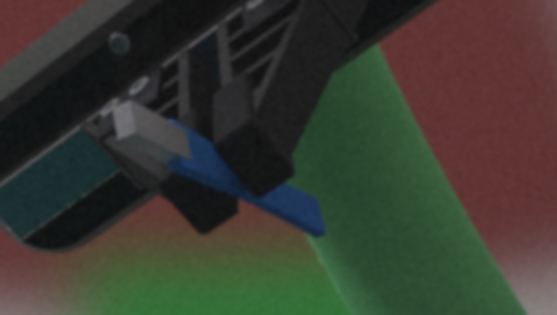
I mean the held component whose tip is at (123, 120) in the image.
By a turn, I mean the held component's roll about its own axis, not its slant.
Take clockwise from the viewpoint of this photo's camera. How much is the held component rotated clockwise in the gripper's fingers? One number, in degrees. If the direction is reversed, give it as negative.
13

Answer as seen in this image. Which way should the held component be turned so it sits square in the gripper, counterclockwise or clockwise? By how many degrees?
Counterclockwise, 13°

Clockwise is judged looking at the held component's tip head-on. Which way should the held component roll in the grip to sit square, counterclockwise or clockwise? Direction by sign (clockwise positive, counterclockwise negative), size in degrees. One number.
-13
